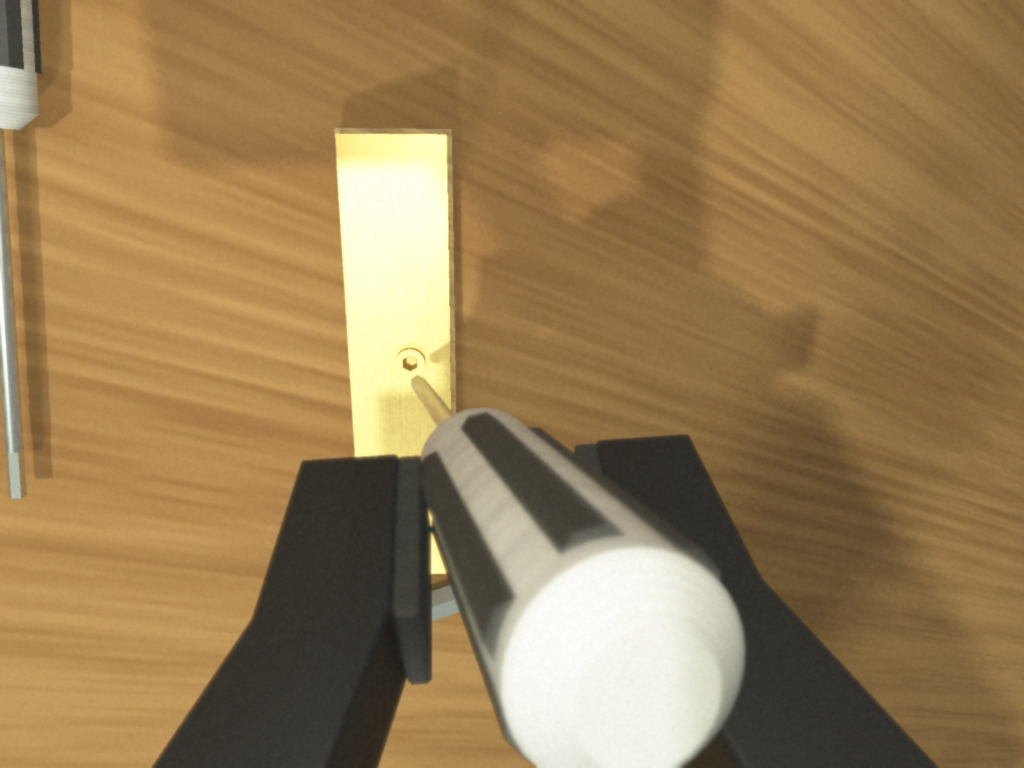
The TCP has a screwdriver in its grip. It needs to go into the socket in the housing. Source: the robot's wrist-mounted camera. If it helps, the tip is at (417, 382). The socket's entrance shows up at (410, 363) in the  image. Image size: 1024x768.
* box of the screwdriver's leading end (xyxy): [410, 374, 424, 389]
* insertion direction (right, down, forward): [-0.08, -0.32, 0.95]
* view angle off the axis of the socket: 17°
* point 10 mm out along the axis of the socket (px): (407, 376)
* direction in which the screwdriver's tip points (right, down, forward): [-0.22, -0.13, 0.97]
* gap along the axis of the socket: 16.0 mm
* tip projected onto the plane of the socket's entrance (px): (420, 360)
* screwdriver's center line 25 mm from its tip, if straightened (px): (412, 426)
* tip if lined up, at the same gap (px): (406, 385)
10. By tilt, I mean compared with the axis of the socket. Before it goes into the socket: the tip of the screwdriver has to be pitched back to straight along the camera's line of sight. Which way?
Toward the lens
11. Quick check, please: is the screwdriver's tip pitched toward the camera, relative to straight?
No
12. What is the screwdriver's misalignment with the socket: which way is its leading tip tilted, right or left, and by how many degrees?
Left, 6 degrees
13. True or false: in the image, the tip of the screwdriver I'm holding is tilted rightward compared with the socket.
False
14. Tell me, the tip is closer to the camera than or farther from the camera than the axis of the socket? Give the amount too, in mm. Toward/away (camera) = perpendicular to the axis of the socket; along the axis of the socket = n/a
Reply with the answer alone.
1.2 mm closer
